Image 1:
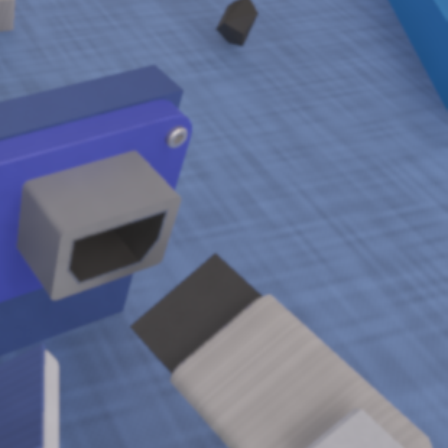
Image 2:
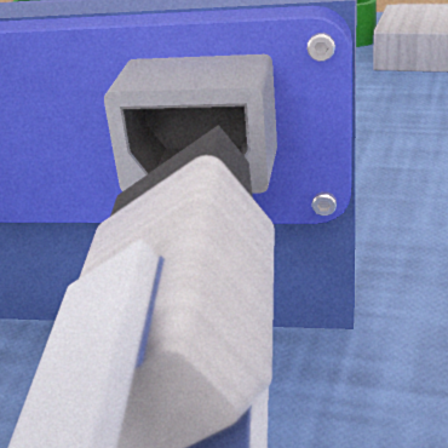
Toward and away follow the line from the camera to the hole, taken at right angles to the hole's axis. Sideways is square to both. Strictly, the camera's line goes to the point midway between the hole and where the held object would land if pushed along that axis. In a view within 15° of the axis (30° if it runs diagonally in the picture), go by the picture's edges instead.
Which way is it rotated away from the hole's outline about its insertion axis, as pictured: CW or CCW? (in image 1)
CCW
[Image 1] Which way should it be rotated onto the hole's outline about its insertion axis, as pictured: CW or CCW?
CW
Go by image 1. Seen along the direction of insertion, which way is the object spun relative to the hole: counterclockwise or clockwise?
It's spun counterclockwise.
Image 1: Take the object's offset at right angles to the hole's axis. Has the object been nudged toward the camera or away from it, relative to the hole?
Away from it
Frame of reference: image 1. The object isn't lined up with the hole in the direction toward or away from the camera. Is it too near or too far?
Too far
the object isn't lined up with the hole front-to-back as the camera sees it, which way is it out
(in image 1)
back, away from the camera
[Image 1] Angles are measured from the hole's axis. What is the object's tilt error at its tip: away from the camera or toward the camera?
The tip is off by 3° toward the camera.
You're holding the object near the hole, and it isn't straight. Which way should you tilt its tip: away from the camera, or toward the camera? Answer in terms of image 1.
away
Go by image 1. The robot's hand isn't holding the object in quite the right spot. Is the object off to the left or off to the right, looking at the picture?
It's off to the right.
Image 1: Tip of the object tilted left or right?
Left
